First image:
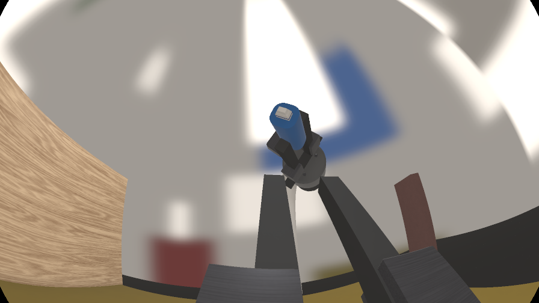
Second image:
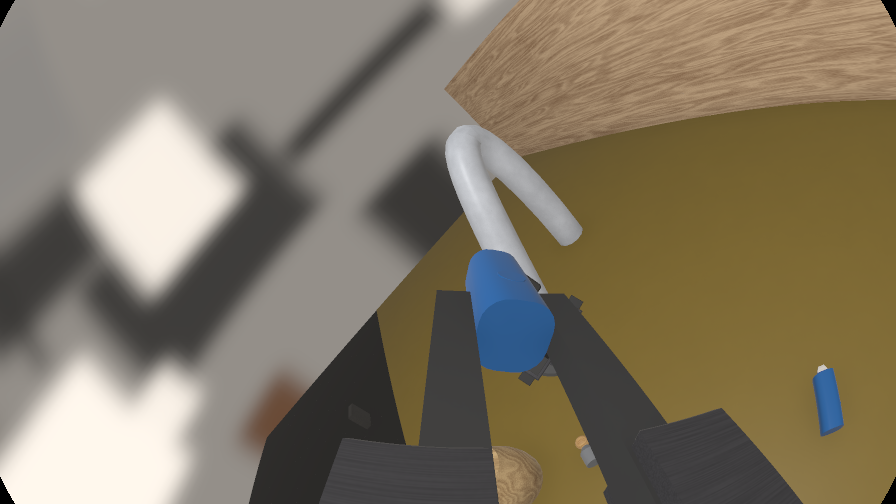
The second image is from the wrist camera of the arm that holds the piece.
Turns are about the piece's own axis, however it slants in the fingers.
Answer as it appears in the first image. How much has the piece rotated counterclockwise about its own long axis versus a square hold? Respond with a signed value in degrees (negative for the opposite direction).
8
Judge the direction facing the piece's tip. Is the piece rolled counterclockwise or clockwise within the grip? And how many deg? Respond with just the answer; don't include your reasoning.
8 deg counterclockwise
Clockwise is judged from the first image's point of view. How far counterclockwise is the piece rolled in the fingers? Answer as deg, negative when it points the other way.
8
